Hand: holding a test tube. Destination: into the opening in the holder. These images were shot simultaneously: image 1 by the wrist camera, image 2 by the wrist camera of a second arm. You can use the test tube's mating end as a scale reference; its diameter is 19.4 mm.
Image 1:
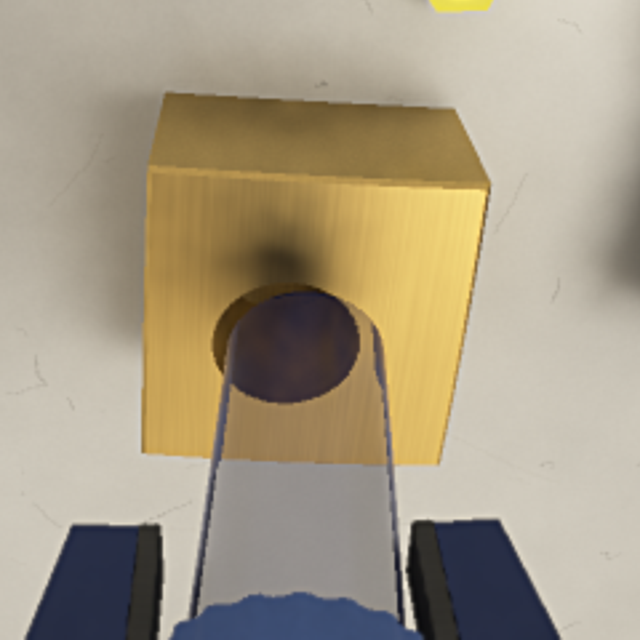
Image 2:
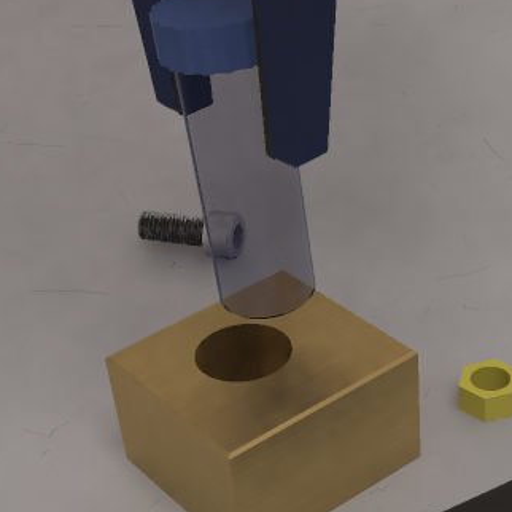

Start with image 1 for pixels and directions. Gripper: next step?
Tilt the test tube's tail end 3° to the right, pivoting on its tip. Shift the test tube 2 mm to the left and 6 mm further from the camera. Then push it straight in.
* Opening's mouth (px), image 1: [286, 345]
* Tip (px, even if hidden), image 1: [305, 352]
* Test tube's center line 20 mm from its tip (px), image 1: [302, 456]
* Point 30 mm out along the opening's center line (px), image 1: [292, 489]
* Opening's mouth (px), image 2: [243, 351]
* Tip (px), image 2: [268, 294]
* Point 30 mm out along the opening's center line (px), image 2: [226, 223]
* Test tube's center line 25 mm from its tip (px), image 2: [249, 181]
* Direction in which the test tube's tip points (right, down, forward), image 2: [0.14, 0.77, 0.62]
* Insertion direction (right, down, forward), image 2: [0.09, 0.76, 0.65]
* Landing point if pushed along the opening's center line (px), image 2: [273, 341]
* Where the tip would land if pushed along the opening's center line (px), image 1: [302, 305]

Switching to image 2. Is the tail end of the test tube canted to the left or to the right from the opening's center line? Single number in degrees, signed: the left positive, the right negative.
3
